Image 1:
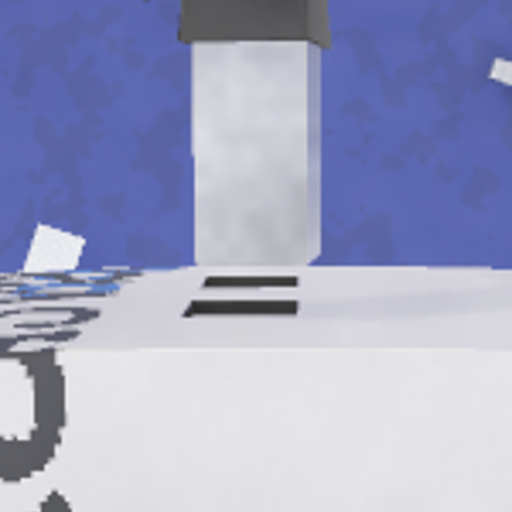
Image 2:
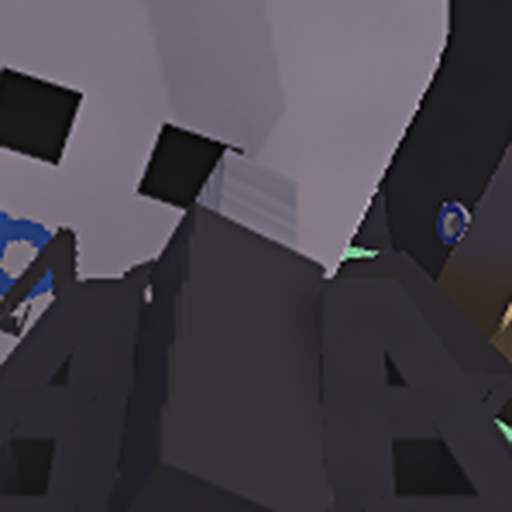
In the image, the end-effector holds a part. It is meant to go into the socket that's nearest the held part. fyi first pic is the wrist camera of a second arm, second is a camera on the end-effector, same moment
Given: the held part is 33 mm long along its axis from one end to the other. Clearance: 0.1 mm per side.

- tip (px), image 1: (260, 260)
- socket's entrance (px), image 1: (242, 308)
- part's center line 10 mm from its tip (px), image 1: (259, 49)
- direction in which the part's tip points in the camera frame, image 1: [0.00, 0.94, 0.34]
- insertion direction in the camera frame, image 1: [0.00, 0.94, 0.34]
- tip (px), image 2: (243, 195)
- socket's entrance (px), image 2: (189, 171)
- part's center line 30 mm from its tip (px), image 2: (219, 491)
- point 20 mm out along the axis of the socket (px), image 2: (162, 333)
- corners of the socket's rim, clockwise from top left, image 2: (164, 123), (242, 151), (213, 218), (137, 192)
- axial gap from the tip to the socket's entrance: 2.8 mm
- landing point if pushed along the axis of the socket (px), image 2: (244, 176)
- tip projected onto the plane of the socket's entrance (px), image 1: (260, 318)
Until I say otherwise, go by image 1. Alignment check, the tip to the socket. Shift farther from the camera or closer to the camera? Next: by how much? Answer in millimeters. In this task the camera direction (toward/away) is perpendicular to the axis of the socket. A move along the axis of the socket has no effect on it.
farther, 3.6 mm
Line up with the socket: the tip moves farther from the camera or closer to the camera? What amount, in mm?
farther, 3.6 mm
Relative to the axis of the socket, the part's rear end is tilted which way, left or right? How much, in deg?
0 degrees
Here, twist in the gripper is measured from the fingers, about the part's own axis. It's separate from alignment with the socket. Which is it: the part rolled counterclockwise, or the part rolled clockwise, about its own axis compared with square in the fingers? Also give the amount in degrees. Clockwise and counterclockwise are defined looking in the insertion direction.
clockwise, 29 degrees
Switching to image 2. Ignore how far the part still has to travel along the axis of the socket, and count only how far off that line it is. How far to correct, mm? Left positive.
3.7 mm
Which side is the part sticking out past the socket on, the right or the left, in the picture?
right
